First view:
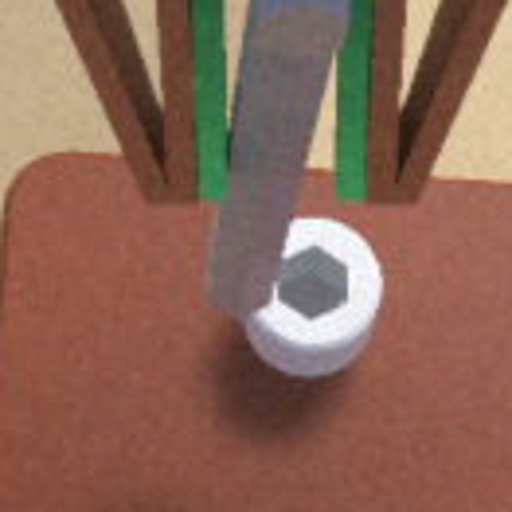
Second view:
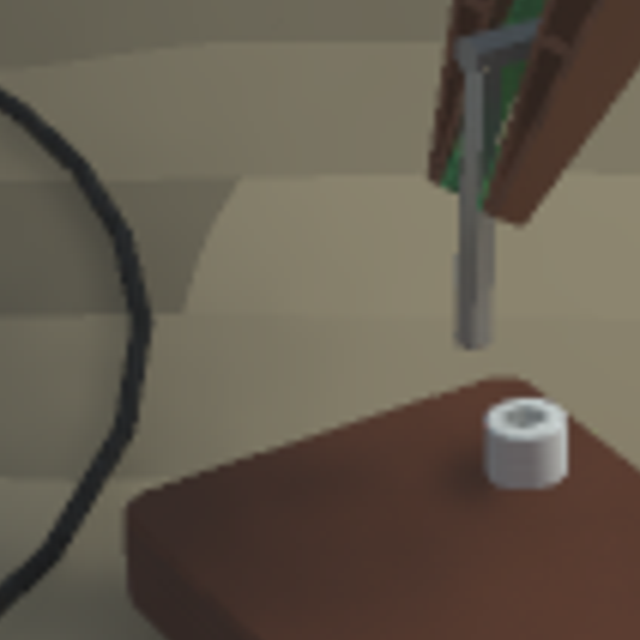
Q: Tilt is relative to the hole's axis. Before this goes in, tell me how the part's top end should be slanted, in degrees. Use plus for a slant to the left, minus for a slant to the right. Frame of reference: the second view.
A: +5.0°

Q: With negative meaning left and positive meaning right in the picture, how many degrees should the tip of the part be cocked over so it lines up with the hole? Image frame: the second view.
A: 5.0°

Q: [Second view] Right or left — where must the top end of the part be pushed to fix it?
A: It must be pushed to the left.

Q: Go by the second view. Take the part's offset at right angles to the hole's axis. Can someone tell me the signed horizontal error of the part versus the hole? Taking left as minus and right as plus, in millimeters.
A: -5.7 mm

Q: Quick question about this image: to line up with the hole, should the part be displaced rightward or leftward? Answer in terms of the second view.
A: It should be displaced rightward.

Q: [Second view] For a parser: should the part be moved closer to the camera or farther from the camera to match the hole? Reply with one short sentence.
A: It should be moved closer to the camera.
